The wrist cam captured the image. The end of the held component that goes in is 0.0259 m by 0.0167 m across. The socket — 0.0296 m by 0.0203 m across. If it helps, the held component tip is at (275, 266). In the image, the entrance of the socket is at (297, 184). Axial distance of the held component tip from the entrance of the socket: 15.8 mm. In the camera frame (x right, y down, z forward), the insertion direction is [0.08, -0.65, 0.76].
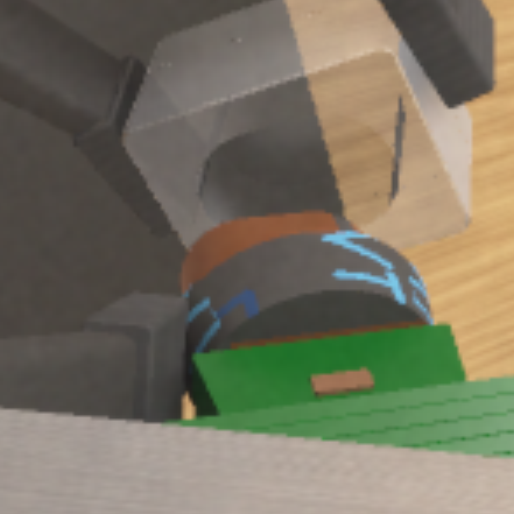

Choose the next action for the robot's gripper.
Swing the held component's tail end 18° to the left and 11° further from the camera, pivoting on its tip. Roll it 26° anticlockwise, as seen from its tail end. Move the held component 2.6 mm nearer to the camera. Then slide it straight in.

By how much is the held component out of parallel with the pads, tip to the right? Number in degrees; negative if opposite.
-20

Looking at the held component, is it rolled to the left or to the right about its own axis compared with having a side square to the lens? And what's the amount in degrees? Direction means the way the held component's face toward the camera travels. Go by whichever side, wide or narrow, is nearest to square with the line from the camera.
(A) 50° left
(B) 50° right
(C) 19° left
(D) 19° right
D
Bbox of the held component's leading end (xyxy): [184, 212, 362, 319]
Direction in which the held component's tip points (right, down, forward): [-0.26, -0.54, 0.80]
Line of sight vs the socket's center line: 36°
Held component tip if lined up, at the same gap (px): (283, 253)
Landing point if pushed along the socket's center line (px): (289, 197)
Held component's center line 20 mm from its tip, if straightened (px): (254, 369)
